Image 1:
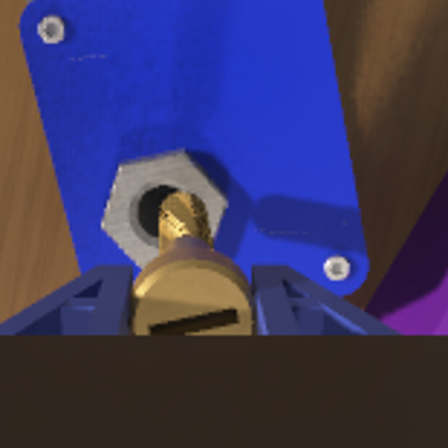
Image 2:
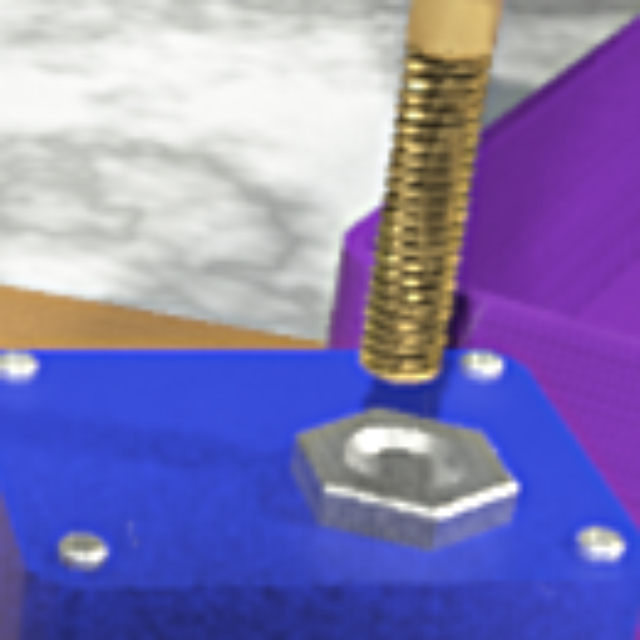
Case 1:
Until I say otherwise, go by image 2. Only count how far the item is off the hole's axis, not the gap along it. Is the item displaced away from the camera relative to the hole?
Yes
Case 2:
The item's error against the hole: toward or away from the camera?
Away
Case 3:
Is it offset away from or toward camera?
Away
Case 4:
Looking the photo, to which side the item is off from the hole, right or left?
Left
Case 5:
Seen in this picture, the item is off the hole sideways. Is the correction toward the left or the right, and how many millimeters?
Toward the right, 2.3 mm
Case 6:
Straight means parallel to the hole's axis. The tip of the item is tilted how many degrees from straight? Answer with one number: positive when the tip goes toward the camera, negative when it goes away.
+2°
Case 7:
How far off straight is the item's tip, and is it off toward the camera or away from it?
2°, toward the camera
